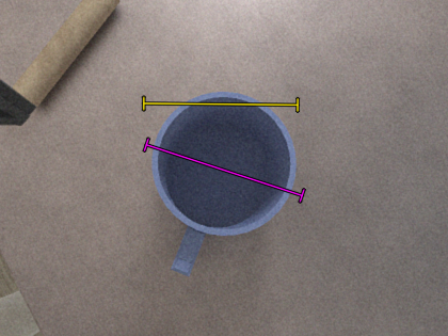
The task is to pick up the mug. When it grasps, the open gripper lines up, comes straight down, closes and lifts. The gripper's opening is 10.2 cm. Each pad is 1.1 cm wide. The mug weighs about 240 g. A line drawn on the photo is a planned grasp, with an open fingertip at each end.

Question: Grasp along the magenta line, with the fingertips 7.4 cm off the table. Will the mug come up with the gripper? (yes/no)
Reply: yes
